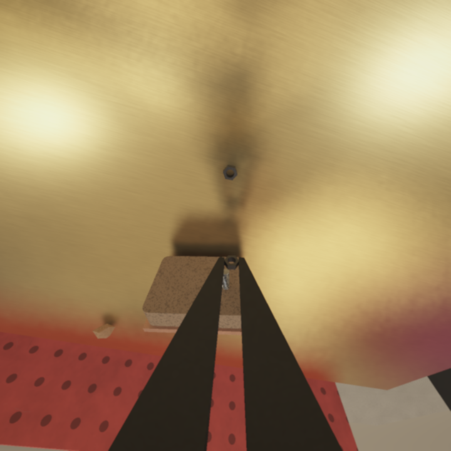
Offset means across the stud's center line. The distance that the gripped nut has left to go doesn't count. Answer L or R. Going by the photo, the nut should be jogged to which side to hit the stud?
L
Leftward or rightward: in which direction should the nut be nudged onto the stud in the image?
Leftward
